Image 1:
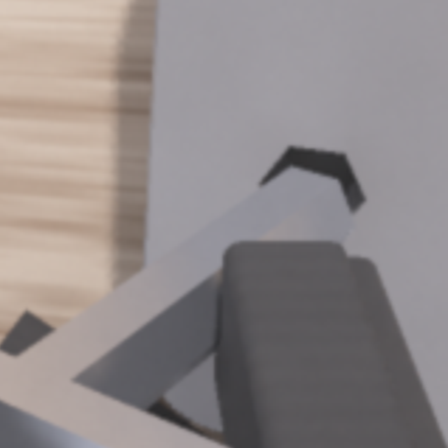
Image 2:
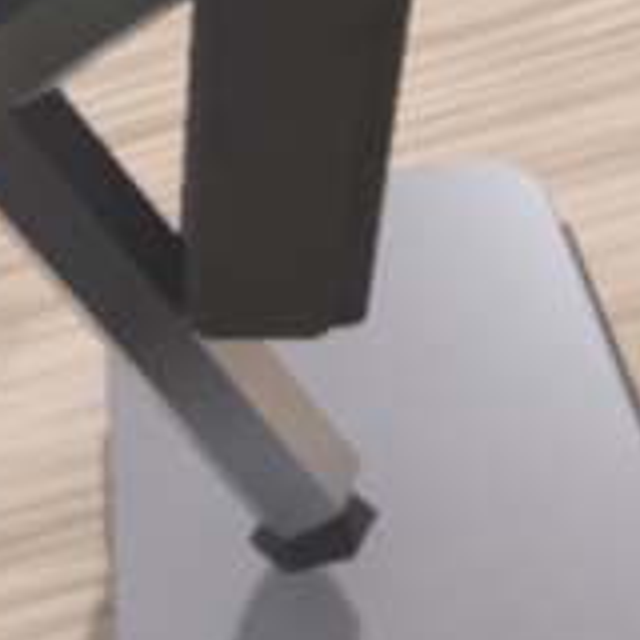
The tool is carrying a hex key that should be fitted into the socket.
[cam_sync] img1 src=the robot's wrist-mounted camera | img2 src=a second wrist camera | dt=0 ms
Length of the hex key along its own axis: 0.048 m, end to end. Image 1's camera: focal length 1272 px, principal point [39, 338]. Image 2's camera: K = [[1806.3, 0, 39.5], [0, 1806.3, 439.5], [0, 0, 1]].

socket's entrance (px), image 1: [311, 192]
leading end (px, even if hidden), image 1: [312, 211]
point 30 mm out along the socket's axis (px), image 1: [250, 359]
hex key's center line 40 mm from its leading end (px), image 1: [51, 409]
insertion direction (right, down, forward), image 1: [0.32, -0.52, 0.79]
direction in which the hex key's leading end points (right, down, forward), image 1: [0.61, -0.43, 0.67]
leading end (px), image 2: [311, 495]
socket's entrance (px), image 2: [313, 526]
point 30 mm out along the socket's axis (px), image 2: [216, 207]
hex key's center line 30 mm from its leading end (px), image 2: [79, 219]
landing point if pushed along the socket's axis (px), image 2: [321, 526]
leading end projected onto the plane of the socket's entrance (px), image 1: [317, 195]
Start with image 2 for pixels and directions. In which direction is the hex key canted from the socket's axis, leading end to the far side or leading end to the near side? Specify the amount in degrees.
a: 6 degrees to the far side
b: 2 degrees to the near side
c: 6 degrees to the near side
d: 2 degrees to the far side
b
